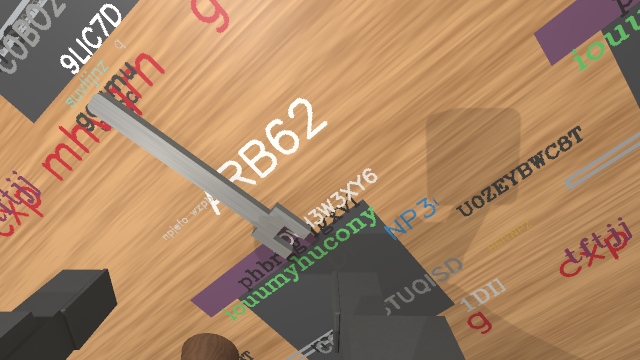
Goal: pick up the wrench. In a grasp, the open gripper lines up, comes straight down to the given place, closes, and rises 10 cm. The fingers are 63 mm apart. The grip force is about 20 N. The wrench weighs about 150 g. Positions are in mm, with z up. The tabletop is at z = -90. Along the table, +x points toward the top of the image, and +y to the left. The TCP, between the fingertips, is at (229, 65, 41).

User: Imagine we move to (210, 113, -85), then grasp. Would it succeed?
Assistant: Yes

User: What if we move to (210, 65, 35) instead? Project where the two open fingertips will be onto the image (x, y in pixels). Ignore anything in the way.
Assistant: (138, 318) and (330, 321)

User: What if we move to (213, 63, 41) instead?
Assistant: (132, 329) and (339, 331)
